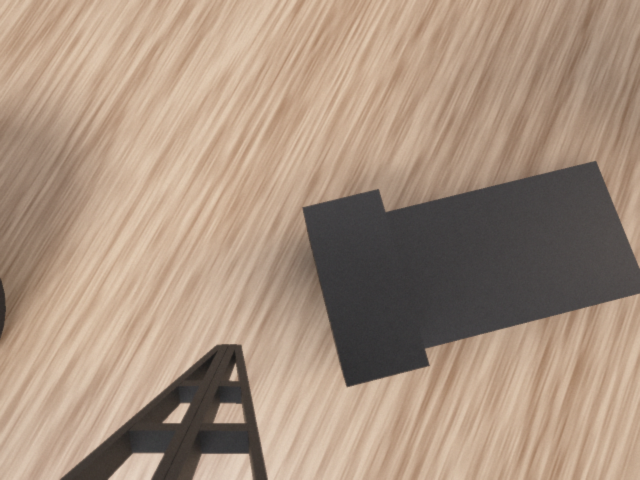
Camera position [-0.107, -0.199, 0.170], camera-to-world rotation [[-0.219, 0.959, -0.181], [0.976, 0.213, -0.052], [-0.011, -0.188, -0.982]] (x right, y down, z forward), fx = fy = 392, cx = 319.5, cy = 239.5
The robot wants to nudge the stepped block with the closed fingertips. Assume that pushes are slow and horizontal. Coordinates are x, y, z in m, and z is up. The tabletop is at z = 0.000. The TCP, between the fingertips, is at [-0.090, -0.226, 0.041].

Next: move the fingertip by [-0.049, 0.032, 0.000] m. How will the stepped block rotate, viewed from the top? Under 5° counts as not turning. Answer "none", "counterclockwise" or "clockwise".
clockwise
